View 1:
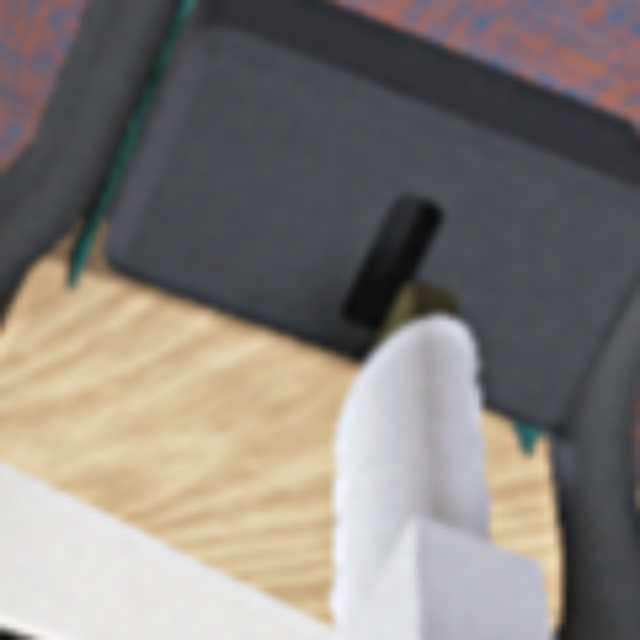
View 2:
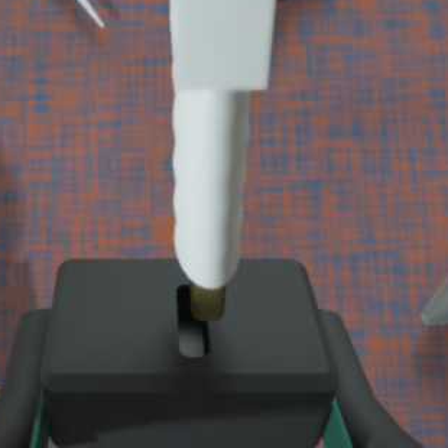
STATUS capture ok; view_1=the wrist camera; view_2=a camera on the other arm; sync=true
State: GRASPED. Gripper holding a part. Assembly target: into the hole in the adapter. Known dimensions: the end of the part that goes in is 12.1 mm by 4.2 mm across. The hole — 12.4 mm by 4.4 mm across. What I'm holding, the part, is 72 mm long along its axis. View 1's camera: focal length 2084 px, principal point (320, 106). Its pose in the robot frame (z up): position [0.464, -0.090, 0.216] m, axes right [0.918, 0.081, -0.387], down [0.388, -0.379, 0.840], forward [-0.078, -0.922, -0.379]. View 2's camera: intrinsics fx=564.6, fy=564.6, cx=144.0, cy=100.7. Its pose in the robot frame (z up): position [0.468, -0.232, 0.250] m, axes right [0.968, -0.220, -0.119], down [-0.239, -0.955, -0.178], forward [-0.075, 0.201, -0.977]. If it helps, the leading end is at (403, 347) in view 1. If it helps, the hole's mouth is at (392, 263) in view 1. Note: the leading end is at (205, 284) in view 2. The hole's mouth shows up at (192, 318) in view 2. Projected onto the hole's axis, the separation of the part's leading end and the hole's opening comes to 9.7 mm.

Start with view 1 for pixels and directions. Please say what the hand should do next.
Shift the part 0.0021 m towards the camera. Then push it straight in.
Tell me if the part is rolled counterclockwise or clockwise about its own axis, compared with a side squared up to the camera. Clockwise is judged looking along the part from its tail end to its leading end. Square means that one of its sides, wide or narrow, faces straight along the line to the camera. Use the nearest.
clockwise
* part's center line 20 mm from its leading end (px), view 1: (409, 495)
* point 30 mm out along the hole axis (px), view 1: (414, 475)
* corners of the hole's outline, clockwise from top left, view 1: (398, 189), (450, 208), (386, 335), (335, 316)
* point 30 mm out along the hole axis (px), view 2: (203, 159)
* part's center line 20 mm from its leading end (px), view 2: (208, 171)
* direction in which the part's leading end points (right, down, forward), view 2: [0.04, 0.84, 0.54]
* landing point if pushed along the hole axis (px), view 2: (201, 328)
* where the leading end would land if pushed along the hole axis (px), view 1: (397, 286)
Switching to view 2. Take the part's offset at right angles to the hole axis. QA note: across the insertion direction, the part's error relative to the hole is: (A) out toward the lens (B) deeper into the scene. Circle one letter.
A
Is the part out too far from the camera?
No
